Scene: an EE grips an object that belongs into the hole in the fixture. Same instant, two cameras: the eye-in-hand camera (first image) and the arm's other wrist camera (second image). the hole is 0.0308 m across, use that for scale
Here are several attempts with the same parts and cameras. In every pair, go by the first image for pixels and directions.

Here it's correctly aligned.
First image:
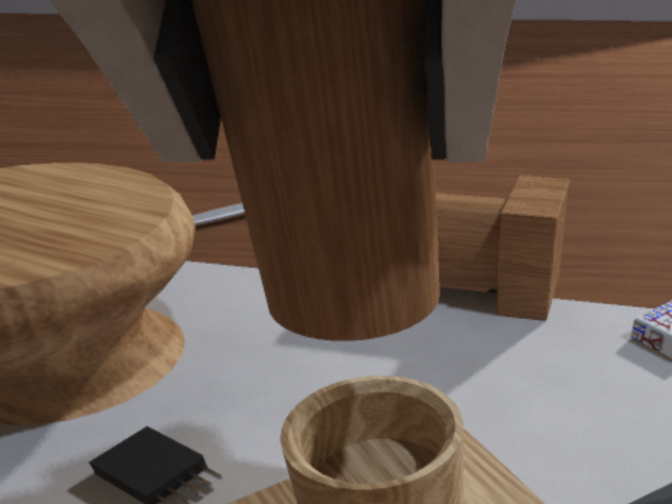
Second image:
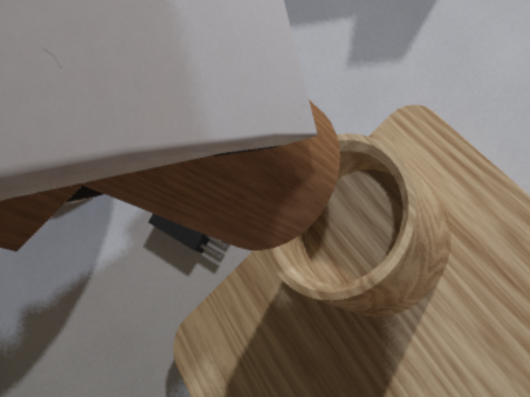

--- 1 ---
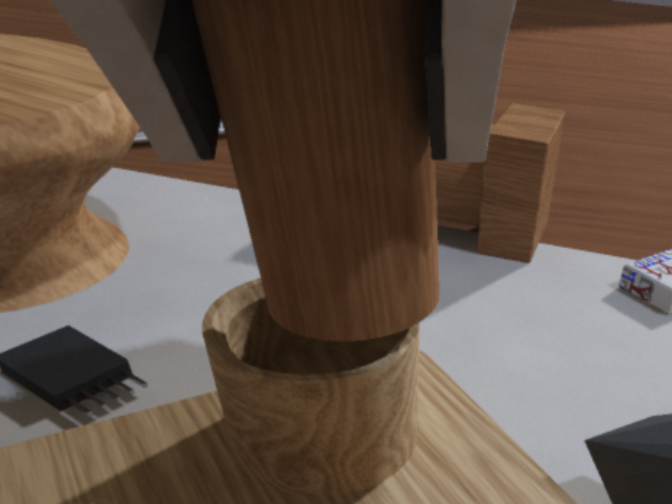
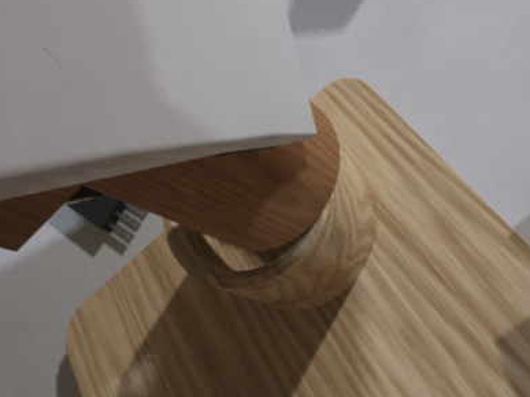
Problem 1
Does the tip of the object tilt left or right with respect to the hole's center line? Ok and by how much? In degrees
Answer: 4° right

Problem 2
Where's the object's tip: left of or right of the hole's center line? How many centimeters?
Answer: 0.8 cm right
